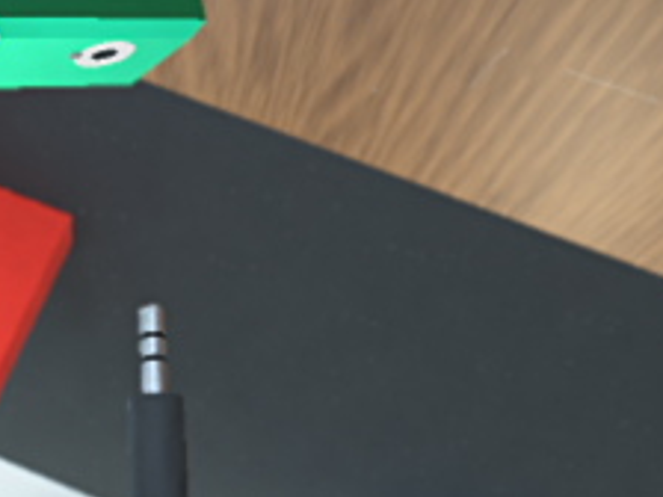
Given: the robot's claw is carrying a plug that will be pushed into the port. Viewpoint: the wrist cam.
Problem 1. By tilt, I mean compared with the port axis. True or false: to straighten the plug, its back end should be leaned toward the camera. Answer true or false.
false

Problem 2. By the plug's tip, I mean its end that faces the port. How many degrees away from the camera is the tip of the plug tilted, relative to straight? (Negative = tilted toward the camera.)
18°

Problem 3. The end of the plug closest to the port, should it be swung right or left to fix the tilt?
It should be swung left.

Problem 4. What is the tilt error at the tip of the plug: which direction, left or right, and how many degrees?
Right, 8°

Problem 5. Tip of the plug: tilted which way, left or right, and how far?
8° to the right

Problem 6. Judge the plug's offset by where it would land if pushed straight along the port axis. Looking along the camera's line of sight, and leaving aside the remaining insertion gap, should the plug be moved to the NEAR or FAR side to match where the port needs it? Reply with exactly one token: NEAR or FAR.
FAR

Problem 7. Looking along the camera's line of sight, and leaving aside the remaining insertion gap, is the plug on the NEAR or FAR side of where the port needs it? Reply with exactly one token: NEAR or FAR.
NEAR
